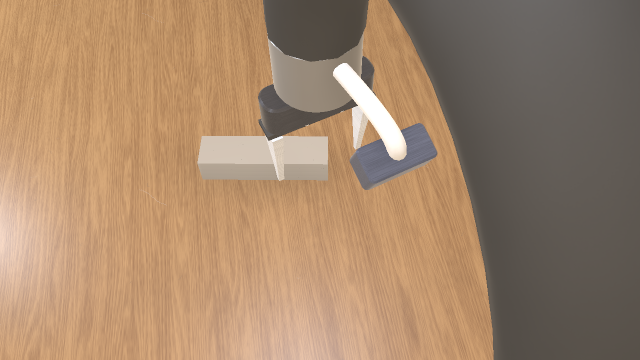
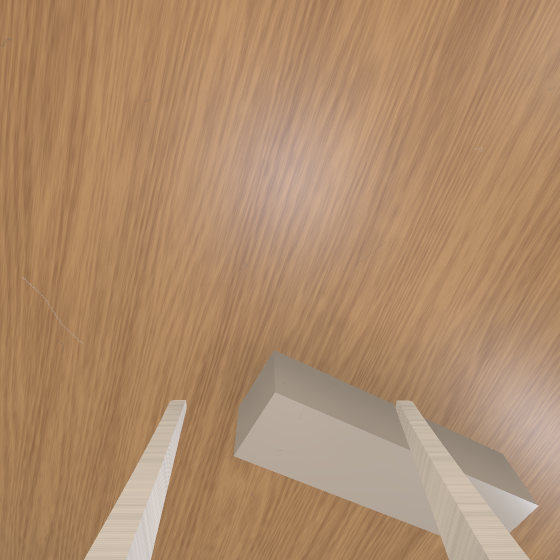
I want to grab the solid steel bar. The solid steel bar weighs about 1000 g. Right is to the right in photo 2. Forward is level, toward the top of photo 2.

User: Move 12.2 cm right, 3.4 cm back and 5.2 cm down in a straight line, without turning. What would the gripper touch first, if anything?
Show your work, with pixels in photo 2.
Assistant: Path of the gripper's tip: (292, 403) to (514, 387)
Height above the table: 2.9 cm to -2.2 cm
After 2.8 cm, a finger hits the solid steel bar at (254, 424).
Answer: The solid steel bar
